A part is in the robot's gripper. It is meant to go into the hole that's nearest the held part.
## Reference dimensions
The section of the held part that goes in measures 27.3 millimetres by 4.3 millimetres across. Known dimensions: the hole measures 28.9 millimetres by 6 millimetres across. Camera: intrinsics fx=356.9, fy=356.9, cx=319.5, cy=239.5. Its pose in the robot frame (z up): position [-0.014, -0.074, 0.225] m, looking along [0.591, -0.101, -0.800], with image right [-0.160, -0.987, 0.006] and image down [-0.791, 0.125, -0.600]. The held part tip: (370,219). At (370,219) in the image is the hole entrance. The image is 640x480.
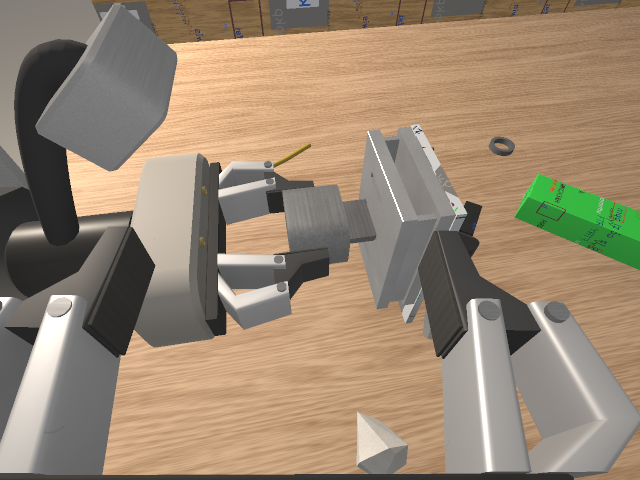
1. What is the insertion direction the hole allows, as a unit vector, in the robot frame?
[0.00, -1.00, 0.00]
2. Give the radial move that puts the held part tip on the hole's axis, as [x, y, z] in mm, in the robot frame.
[0.0, 0.0, 0.0]
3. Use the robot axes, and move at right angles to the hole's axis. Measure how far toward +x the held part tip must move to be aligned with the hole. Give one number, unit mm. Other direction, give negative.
0.0
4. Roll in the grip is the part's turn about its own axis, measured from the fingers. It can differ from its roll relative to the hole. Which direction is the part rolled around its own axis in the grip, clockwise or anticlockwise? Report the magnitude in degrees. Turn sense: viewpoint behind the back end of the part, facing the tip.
0°
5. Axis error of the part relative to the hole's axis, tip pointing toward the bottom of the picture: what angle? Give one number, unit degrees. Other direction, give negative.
0
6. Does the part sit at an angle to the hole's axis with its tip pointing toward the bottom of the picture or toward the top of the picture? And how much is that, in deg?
0°
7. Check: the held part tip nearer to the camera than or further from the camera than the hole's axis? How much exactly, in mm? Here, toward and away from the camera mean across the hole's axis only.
Can't tell exactly from this view: probably between 4.0 mm nearer and 6.0 mm further. A closer look or another angle would help.
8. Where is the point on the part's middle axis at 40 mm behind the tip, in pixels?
(300,227)
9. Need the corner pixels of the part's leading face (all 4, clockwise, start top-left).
(365,200), (376,234), (375,239), (364,204)
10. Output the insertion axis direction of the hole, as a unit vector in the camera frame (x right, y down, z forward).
[0.99, -0.12, 0.10]
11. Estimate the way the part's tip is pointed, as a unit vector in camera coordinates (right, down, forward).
[0.99, -0.12, 0.10]
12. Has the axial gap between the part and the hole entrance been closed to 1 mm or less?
Yes
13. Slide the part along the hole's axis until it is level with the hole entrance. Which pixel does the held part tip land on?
(370,219)
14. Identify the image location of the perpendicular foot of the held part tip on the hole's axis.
(370,219)
